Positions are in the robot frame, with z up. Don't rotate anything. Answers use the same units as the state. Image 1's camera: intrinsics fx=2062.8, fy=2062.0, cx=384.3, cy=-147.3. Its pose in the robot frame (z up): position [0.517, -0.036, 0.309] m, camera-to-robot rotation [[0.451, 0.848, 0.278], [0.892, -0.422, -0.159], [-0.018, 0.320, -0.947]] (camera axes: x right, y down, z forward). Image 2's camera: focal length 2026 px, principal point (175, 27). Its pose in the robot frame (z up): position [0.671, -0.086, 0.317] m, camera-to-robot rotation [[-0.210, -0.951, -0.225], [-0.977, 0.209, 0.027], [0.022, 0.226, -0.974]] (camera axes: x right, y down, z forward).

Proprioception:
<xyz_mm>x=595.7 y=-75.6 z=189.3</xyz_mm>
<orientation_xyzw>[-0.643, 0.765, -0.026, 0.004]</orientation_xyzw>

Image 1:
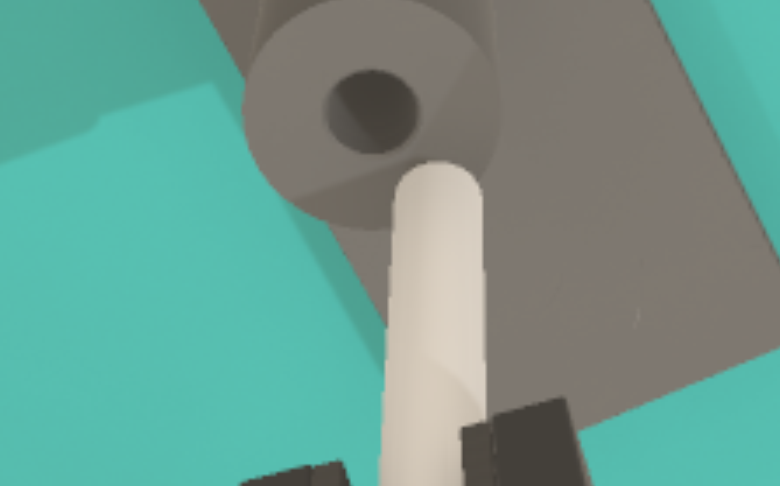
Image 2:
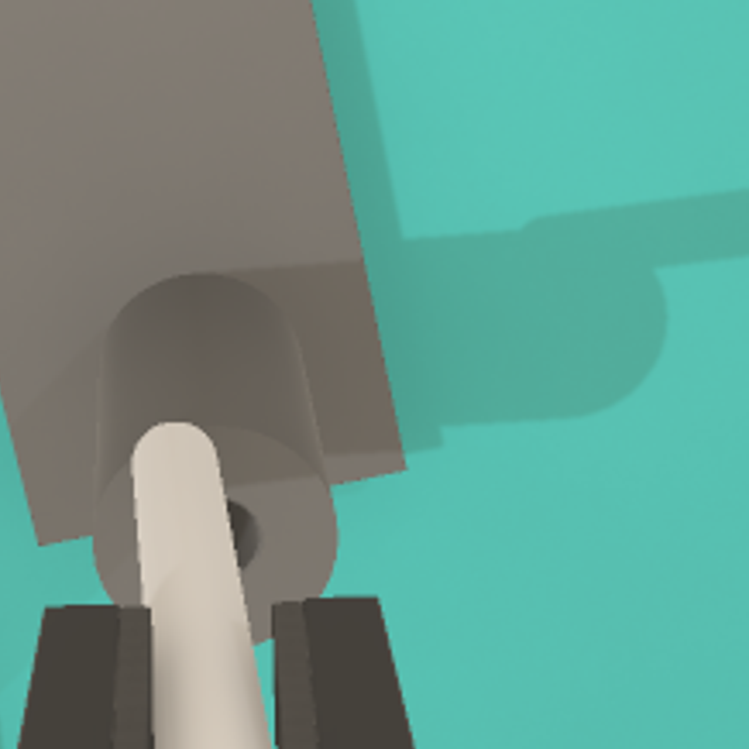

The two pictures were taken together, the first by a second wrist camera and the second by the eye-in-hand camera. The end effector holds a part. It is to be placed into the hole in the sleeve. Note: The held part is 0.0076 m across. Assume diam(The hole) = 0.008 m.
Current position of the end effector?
x=595.7 y=-75.6 z=189.3
